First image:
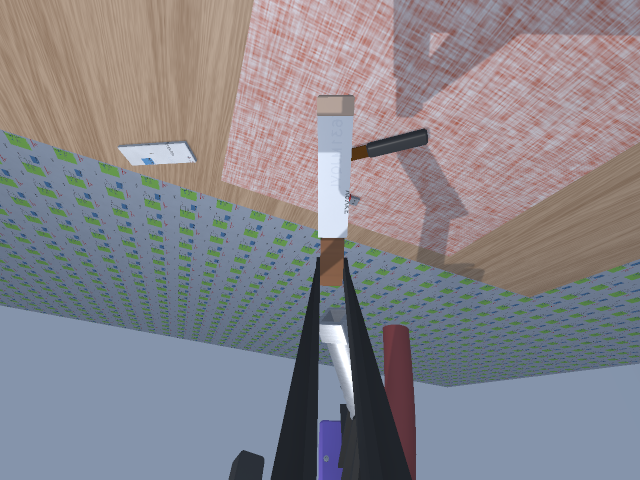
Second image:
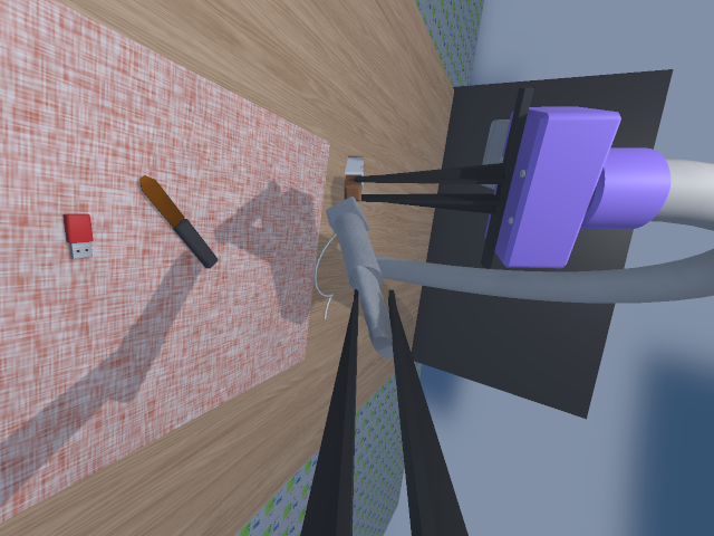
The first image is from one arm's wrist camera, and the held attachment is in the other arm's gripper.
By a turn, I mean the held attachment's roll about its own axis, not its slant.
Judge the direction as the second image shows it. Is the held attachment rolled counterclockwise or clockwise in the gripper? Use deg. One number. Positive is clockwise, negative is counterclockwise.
-24
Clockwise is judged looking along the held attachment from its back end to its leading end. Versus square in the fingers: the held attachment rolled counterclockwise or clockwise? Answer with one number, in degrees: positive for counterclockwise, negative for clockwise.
+24
